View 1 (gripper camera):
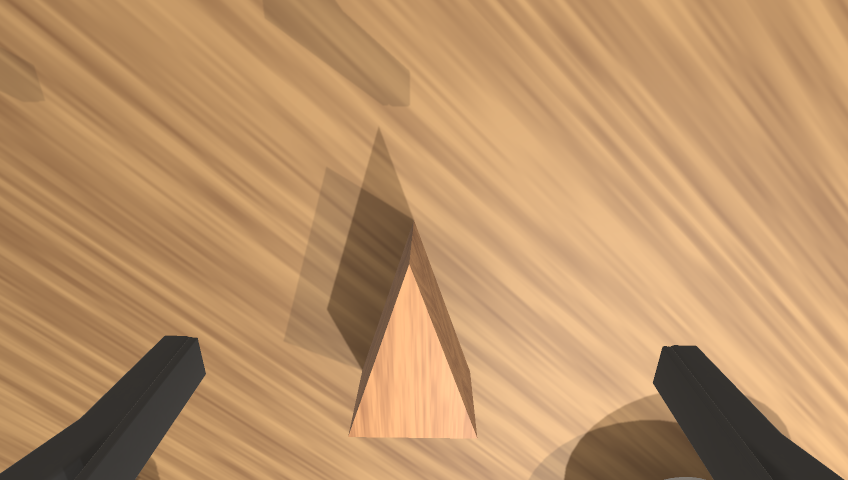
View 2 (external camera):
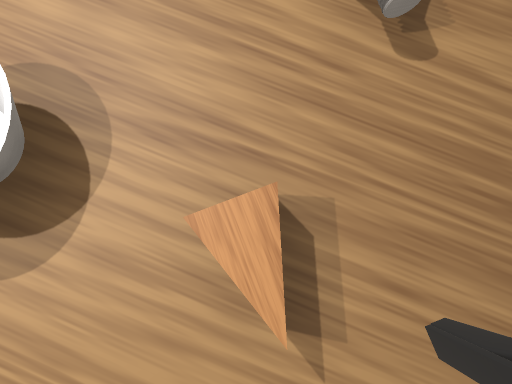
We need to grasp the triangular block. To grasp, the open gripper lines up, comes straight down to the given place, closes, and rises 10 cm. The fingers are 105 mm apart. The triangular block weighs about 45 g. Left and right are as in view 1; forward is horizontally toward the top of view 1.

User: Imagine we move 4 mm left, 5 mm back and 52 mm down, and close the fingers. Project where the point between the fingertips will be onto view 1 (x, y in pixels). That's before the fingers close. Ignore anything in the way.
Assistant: [418, 271]

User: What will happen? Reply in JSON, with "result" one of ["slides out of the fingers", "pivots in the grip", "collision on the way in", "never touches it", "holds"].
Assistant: {"result": "holds"}

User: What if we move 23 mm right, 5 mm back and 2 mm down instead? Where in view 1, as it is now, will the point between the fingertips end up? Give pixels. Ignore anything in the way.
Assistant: [525, 370]

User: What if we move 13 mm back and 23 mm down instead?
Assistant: [428, 345]

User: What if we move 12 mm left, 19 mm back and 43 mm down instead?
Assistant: [394, 321]

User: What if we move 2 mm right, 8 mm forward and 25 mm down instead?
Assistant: [437, 278]

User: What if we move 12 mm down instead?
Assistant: [428, 329]

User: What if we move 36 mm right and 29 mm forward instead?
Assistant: [604, 245]

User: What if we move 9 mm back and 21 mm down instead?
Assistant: [427, 335]
